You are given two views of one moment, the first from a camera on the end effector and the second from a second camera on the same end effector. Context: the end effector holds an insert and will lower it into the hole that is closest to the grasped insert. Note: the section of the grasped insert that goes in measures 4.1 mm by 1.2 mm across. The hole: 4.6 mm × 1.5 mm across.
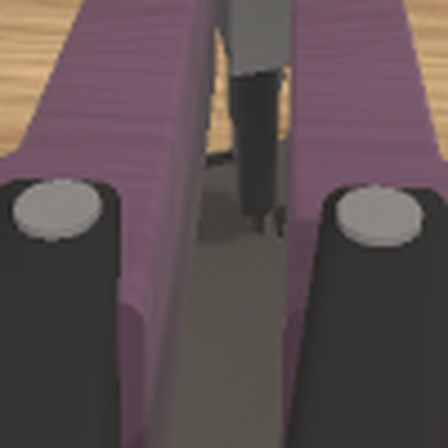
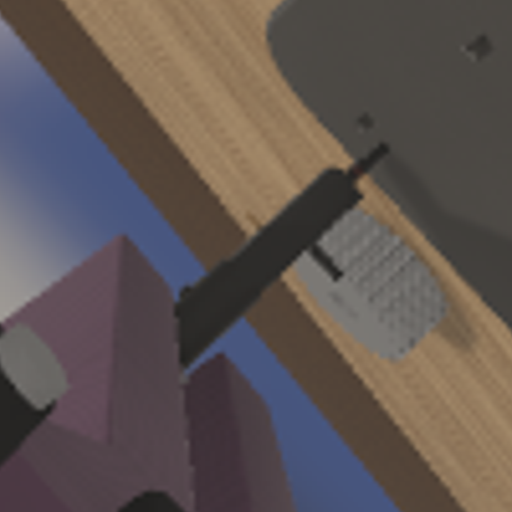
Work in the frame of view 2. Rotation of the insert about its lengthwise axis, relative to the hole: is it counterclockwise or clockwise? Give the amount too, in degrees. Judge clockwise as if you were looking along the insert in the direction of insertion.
Can't tell exactly from this view: somewhere between 21° clockwise and 9° counterclockwise. A closer look or another angle would help.
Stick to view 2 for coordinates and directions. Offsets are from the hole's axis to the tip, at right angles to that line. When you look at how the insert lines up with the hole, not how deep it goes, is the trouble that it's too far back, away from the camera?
Yes
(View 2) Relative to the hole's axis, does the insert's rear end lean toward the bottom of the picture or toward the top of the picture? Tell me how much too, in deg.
0°
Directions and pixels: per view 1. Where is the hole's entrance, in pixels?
[281, 222]
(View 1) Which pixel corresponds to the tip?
[254, 220]
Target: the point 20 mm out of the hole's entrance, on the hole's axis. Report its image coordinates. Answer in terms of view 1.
[283, 100]
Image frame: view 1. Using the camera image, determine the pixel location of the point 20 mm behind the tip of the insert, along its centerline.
[253, 98]
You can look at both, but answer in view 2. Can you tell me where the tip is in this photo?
[381, 147]
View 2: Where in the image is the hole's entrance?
[365, 123]
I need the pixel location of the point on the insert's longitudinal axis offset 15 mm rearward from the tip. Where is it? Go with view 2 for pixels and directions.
[268, 253]
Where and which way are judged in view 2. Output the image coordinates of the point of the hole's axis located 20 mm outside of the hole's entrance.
[211, 265]
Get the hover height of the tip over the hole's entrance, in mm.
0.1
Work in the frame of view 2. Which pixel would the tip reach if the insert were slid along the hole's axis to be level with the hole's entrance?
[382, 147]
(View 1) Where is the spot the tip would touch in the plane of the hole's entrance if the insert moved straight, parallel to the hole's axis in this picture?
[254, 220]
